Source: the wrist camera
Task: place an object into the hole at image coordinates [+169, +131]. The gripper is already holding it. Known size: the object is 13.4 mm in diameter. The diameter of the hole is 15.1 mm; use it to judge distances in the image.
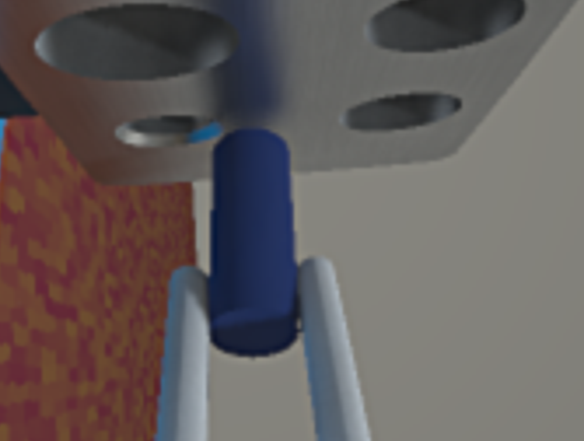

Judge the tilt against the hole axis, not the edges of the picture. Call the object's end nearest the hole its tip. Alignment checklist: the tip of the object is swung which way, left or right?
right
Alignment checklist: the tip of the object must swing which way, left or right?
left
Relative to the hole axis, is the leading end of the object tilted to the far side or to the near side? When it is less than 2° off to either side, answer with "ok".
Far side
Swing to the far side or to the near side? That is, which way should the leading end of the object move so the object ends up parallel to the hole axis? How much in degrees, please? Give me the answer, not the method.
Near side, 30.2°
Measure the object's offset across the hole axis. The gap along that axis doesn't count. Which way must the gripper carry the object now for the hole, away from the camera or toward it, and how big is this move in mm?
Toward the camera, 6 mm.
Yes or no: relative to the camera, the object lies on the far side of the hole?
Yes
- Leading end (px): (250, 155)
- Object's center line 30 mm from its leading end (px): (253, 298)
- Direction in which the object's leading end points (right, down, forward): [0.06, -0.65, 0.76]
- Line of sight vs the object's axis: 45.4°
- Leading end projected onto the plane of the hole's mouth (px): (249, 135)
